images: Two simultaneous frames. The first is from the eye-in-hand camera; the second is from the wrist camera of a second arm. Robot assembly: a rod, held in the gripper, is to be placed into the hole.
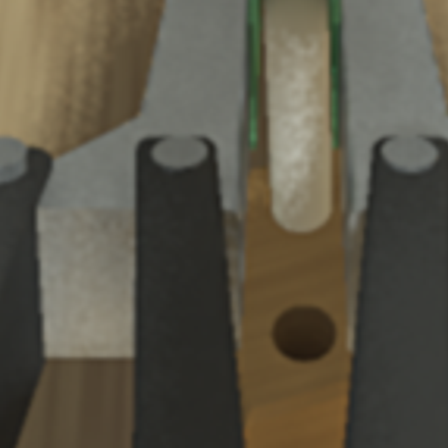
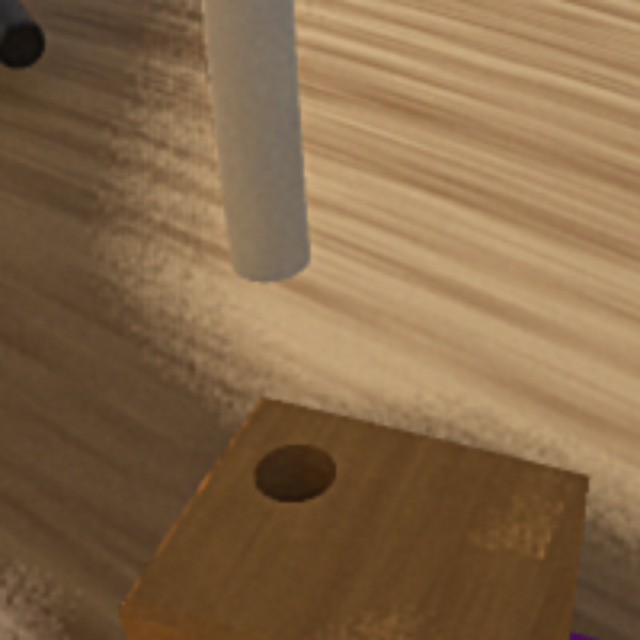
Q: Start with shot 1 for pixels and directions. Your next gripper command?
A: It's lined up and straight, so push it straight in.
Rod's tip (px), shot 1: (301, 207)
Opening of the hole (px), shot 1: (304, 333)
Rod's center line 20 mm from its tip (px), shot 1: (298, 107)
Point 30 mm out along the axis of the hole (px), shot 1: (302, 198)
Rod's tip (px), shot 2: (270, 259)
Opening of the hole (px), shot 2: (295, 472)
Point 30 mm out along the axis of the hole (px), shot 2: (269, 247)
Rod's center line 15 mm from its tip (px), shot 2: (257, 120)
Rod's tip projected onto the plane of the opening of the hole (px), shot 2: (295, 471)
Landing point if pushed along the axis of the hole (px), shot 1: (302, 334)
